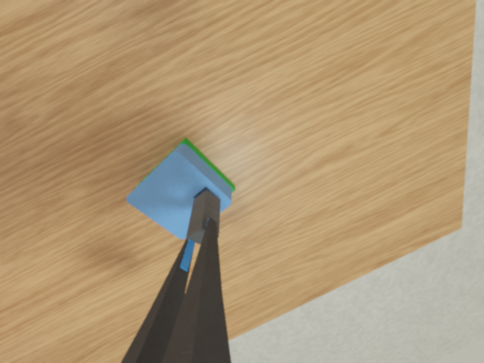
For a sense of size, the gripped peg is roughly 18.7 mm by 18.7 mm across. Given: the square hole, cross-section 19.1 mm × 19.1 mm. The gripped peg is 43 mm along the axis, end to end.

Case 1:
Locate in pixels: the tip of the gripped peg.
x=207, y=199
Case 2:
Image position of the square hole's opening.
x=206, y=197
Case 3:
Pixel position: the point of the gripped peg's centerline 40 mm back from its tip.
x=203, y=234
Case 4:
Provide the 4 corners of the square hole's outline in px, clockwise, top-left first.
x=192, y=197, x=205, y=186, x=219, y=198, x=206, y=208
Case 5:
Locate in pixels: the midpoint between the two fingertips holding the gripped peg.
x=202, y=227
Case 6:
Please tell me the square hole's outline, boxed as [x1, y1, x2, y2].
[192, 186, 219, 208]
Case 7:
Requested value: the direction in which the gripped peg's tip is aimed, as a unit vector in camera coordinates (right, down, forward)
[-0.06, -0.64, 0.76]
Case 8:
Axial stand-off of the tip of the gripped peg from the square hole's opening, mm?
4.6 mm
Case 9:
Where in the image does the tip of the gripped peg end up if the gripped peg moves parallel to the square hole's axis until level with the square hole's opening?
x=208, y=196
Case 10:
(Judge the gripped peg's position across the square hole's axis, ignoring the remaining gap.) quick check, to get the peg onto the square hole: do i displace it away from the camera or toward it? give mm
away from the camera, 1.9 mm
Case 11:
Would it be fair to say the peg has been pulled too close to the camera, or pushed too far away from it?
pulled
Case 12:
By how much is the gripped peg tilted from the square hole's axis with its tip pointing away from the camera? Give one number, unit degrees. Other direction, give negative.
-11
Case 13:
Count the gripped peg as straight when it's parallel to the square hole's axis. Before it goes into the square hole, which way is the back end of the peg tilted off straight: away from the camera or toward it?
The back end is tilted 11° away from the camera.
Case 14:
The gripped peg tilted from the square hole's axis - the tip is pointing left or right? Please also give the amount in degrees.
Left, 6 deg
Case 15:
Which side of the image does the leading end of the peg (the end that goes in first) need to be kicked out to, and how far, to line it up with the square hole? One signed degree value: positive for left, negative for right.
-6°
